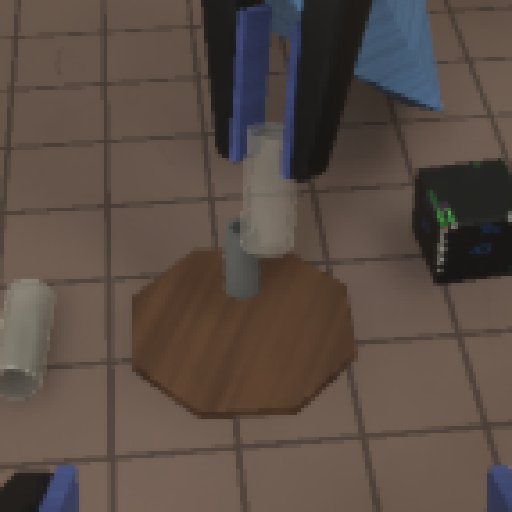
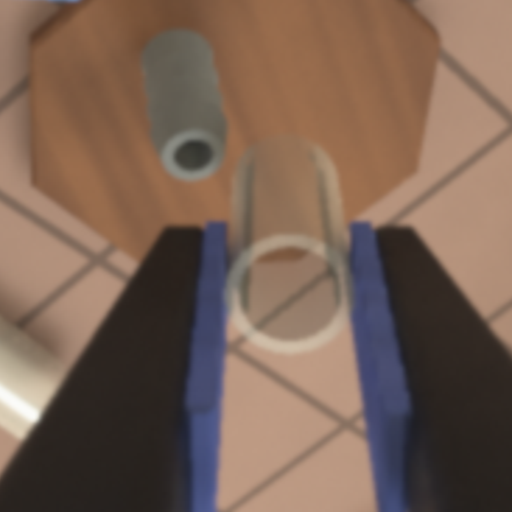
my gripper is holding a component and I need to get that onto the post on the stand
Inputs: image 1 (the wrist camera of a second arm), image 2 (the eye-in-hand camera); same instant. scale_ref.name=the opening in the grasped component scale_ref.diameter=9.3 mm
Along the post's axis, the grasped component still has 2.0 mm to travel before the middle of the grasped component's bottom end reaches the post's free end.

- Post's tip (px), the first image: [240, 227]
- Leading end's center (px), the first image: [266, 246]
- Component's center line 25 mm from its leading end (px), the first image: [274, 140]
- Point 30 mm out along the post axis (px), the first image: [238, 123]
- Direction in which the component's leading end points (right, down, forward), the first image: [-0.06, 0.91, 0.41]
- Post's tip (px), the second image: [193, 155]
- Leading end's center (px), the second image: [284, 183]
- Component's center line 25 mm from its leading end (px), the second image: [289, 283]
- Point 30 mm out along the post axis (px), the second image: [229, 362]
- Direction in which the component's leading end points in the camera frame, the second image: [0.00, -0.23, 0.97]
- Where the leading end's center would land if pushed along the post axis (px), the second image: [281, 171]
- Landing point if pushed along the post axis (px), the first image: [266, 253]
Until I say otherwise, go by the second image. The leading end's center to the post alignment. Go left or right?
Left
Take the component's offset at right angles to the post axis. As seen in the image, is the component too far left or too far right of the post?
Too far right
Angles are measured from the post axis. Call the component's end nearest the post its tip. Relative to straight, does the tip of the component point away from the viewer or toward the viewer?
away
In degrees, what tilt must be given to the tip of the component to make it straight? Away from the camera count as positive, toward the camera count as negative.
-19.4°
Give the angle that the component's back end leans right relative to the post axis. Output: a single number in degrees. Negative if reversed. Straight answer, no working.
-5.4
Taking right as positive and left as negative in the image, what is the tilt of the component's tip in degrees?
5.4°
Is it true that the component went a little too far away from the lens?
Yes
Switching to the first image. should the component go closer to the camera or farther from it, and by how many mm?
farther from the camera, 8.8 mm
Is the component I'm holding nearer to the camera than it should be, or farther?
It's nearer than it should be.
